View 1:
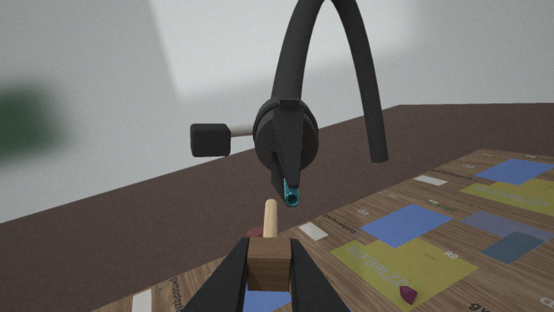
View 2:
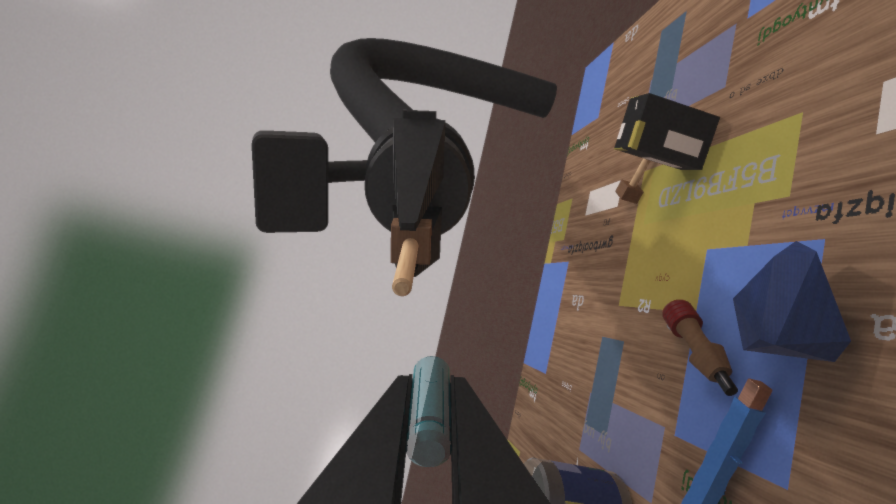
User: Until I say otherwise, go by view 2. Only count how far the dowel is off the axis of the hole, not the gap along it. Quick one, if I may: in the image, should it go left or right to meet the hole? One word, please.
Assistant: right
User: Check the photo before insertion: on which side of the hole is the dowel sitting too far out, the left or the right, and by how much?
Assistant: The left, 11 mm
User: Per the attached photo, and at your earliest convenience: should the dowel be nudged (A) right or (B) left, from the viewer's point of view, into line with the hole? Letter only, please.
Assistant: A
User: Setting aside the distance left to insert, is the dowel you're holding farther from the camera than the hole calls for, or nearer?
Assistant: Nearer
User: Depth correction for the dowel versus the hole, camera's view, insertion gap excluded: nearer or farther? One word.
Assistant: farther
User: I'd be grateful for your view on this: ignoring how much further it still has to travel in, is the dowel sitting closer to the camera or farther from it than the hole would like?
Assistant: closer
